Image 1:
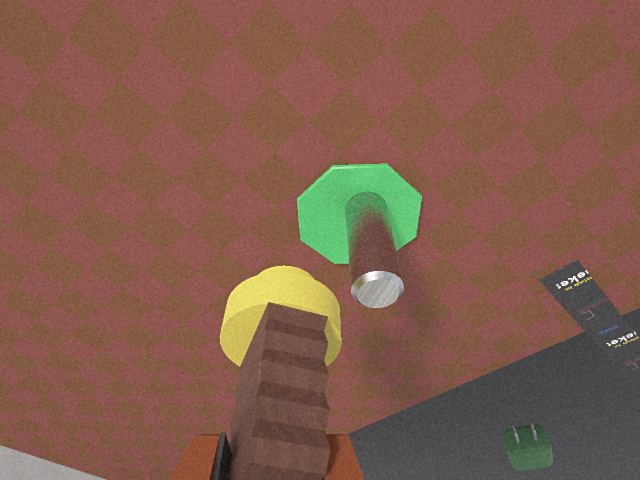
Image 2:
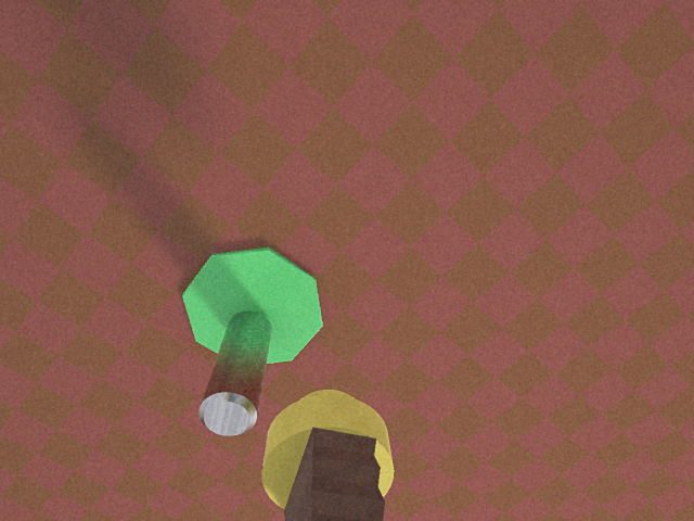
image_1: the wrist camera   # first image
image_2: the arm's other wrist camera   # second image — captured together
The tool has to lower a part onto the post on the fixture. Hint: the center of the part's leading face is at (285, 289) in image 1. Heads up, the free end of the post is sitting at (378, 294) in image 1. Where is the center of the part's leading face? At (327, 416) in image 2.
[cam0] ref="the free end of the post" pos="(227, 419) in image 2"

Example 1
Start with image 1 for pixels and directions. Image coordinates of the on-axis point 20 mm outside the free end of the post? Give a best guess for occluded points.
(384, 340)
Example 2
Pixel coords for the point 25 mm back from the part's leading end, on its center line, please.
(280, 348)
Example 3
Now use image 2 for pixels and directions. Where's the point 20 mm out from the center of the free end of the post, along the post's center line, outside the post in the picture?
(213, 470)
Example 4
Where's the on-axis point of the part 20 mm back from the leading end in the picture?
(328, 467)
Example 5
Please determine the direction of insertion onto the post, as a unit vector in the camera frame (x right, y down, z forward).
[-0.05, -0.43, 0.90]
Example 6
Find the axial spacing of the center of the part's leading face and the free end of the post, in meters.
0.0002
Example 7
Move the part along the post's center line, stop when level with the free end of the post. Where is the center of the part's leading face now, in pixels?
(327, 416)
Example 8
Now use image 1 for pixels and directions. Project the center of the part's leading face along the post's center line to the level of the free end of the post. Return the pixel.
(285, 288)
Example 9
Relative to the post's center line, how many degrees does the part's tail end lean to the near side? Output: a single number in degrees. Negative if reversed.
0
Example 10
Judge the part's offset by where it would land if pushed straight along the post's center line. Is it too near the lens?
Yes
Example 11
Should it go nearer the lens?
No
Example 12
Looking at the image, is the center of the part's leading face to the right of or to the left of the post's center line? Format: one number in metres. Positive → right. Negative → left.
-0.0327
